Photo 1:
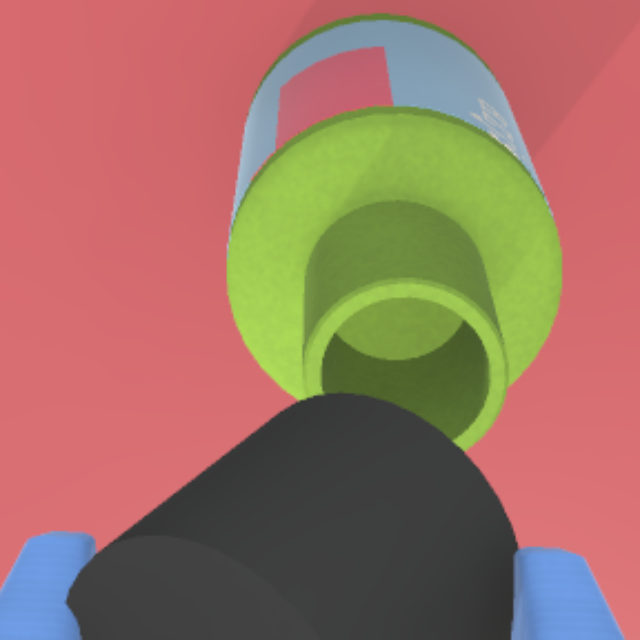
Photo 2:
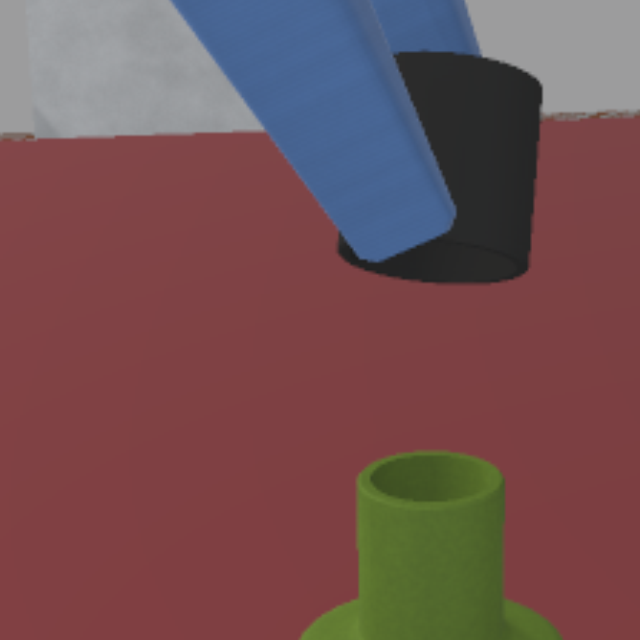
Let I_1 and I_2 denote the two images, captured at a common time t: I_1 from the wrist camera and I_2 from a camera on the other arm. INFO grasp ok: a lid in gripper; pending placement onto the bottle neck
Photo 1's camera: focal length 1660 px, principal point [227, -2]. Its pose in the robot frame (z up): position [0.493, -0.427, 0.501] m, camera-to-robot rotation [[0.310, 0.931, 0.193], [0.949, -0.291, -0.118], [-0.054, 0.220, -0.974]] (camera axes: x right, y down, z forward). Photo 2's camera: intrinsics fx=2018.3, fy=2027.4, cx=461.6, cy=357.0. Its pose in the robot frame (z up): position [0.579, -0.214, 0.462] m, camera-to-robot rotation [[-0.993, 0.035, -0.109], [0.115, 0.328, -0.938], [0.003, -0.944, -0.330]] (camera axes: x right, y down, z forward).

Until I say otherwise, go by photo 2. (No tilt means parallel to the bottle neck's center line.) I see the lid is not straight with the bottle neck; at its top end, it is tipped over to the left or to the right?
It is tipped to the right.

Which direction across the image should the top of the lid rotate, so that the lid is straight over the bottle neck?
Left

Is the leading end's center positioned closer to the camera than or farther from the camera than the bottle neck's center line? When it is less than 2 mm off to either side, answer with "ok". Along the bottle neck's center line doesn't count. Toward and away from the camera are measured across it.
Farther

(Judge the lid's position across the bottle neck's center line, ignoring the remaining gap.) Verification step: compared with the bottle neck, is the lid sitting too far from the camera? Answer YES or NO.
YES

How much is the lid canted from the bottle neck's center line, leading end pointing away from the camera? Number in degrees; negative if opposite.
-30

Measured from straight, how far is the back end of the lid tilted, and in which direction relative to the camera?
30°, away from the camera
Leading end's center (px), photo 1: [378, 541]
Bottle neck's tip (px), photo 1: [405, 376]
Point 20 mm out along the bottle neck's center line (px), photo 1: [419, 494]
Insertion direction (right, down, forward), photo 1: [0.05, -0.22, 0.97]
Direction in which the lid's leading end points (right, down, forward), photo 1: [0.55, -0.20, 0.81]
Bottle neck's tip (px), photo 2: [430, 477]
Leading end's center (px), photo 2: [432, 262]
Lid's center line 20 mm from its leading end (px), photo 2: [447, 100]
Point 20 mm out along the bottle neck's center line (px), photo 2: [430, 320]
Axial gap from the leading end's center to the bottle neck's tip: 0.0261 m
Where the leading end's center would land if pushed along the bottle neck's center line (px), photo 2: [433, 467]
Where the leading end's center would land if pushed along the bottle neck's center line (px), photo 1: [367, 379]

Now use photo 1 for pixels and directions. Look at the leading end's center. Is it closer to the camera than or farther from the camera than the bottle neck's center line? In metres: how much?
Farther, 0.0001 m

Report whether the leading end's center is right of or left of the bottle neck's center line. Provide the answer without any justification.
Left

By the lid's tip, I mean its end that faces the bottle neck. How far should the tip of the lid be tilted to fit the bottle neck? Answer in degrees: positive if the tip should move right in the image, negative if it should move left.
-30°

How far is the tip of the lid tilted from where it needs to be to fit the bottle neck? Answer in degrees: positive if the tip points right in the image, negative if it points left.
+30°
